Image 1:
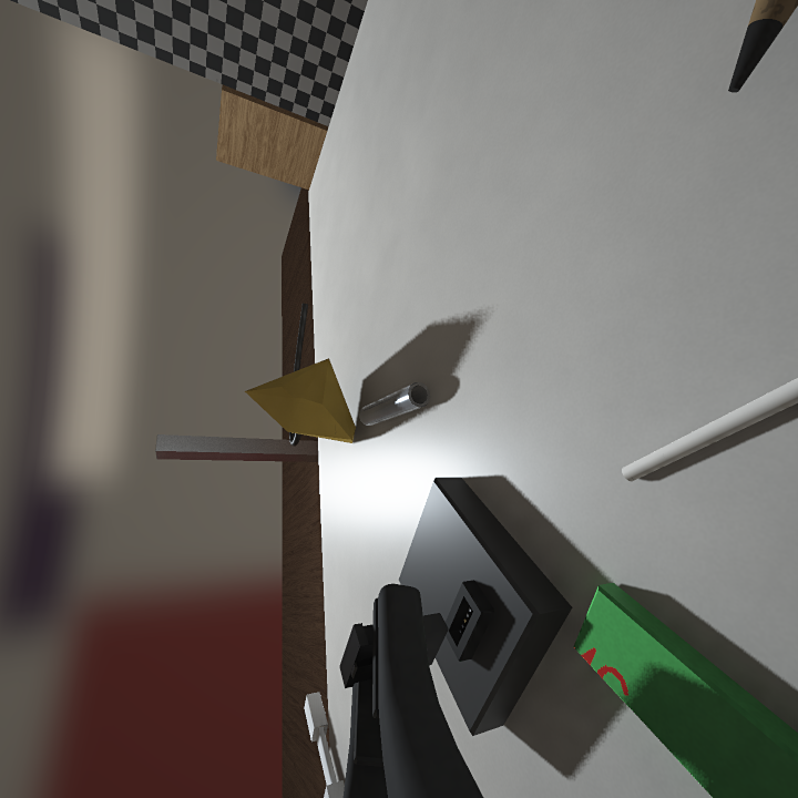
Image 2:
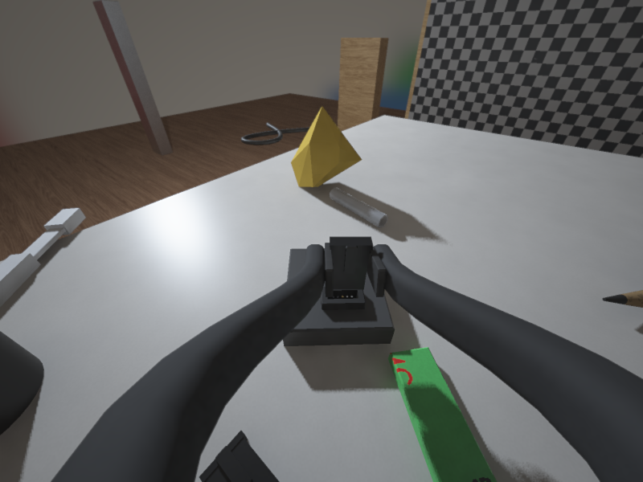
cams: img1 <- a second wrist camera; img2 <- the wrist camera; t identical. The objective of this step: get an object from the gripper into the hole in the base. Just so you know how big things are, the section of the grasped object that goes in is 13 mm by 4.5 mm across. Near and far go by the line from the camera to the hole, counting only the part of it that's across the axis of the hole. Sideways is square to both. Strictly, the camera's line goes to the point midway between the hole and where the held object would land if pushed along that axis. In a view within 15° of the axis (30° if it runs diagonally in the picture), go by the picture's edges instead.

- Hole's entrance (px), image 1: [460, 621]
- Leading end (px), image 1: [436, 638]
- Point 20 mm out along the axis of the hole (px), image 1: [392, 634]
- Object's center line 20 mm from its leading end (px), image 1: [360, 654]
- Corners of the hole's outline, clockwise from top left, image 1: [463, 595], [473, 611], [456, 647], [448, 630]
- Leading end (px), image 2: [346, 285]
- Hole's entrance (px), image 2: [342, 294]
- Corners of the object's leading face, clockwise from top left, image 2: [330, 281], [362, 281], [363, 290], [330, 290]
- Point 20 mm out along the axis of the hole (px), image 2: [345, 260]
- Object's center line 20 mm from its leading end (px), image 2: [350, 246]
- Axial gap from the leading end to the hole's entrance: 9.5 mm
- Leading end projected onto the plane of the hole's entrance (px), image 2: [345, 301]
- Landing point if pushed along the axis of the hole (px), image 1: [468, 632]

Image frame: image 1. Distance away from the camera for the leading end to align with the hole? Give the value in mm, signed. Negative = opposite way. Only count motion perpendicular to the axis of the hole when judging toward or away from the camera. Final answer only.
2.5

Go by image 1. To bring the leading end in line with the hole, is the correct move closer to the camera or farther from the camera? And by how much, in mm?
Farther, 2.5 mm

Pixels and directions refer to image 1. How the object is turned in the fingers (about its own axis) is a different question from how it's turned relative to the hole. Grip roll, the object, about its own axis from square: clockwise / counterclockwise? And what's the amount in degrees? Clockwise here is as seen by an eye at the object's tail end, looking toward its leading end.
0°

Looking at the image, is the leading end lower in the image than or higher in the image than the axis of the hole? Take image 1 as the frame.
Lower

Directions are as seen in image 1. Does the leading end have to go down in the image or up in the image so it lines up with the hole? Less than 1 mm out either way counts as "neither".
Up

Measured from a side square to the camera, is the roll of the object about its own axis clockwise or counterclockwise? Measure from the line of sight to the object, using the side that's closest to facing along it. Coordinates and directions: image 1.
Counterclockwise
